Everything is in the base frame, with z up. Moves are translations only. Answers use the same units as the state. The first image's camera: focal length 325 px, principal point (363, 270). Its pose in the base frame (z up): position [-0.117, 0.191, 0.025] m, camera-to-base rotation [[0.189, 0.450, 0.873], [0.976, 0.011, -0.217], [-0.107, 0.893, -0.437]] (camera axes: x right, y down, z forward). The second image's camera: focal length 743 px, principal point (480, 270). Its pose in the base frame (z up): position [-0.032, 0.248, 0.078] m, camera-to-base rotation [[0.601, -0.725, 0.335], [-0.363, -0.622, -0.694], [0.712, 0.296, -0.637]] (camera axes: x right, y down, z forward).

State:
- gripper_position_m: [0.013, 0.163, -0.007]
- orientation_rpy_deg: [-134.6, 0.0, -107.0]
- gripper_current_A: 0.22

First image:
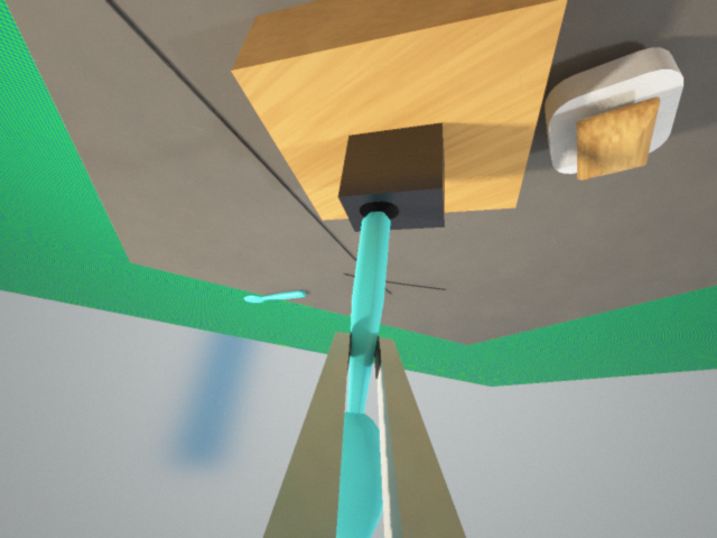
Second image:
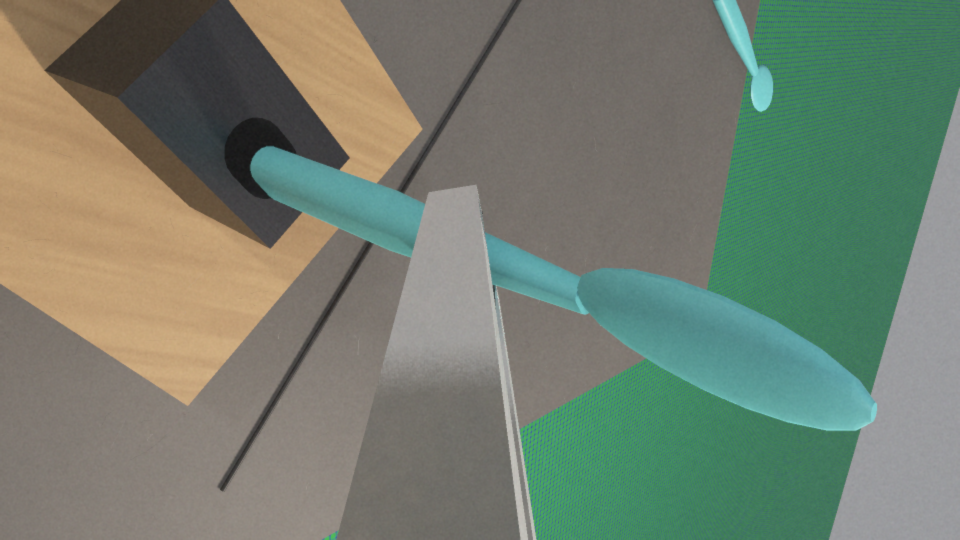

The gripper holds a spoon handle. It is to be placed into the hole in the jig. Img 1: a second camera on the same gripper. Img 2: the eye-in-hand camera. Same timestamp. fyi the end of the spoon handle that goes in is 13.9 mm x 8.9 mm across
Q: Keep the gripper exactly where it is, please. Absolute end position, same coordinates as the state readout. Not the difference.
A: [0.013, 0.163, -0.007]
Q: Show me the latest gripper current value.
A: 0.22 A
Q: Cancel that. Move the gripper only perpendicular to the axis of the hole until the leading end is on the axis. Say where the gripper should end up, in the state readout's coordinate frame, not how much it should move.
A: [0.015, 0.163, -0.007]
